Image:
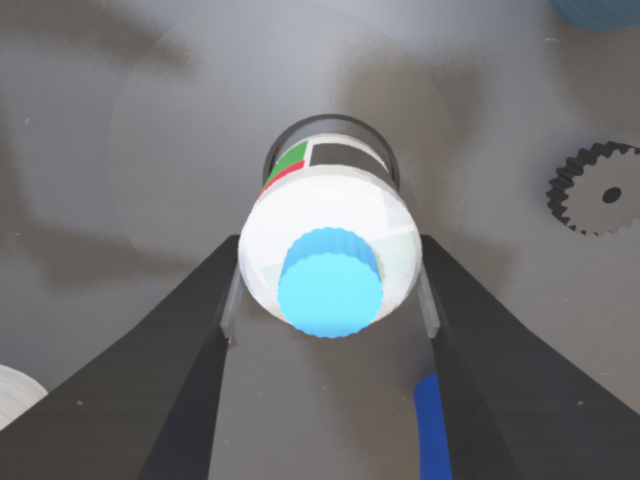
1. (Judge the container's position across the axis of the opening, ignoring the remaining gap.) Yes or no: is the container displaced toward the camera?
No

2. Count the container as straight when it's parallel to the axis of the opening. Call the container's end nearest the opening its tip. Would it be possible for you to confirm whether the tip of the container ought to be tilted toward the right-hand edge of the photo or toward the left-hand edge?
It ought to be tilted toward the right-hand edge.

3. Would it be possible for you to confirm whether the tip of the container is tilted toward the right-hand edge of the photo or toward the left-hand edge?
It is tilted toward the left-hand edge.

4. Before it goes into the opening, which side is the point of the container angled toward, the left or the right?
It's angled toward the left.
